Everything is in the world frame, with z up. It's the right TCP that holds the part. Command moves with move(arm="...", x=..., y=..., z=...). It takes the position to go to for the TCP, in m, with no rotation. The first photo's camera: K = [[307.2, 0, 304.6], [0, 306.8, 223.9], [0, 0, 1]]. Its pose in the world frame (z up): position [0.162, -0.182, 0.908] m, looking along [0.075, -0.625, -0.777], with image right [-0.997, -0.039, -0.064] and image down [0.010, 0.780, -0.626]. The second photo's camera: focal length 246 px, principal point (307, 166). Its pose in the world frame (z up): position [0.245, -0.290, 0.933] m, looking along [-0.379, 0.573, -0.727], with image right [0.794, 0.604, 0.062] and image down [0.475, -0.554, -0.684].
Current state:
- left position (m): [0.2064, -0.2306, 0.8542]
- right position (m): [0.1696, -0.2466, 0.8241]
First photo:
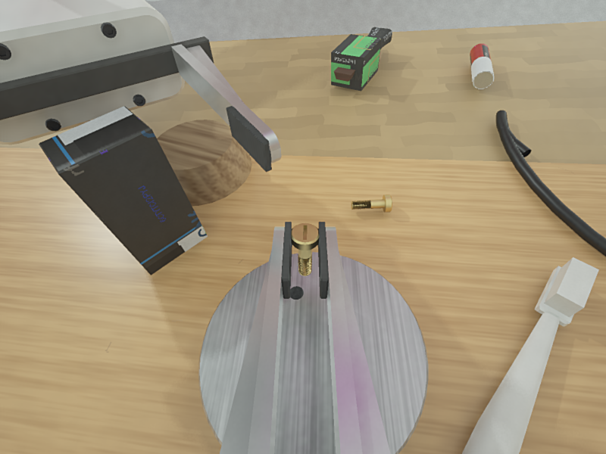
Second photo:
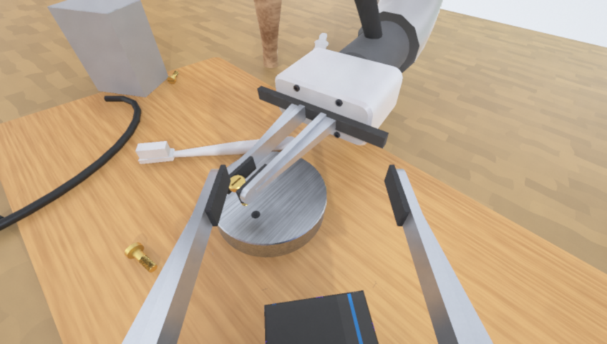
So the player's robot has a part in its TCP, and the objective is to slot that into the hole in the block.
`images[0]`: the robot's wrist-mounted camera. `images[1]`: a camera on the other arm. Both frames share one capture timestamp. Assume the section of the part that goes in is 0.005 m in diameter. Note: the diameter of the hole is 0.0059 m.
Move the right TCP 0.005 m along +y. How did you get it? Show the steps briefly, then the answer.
Now at [0.1696, -0.2466, 0.8241]
Move by [0.0000, 0.0050, 0.0000]
x: 0.1696 + 0.0000 = 0.1696
y: -0.2466 + 0.0050 = -0.2416
z: 0.8241 + 0.0000 = 0.8241
=> move(arm="right", x=0.1696, y=-0.2416, z=0.8241)
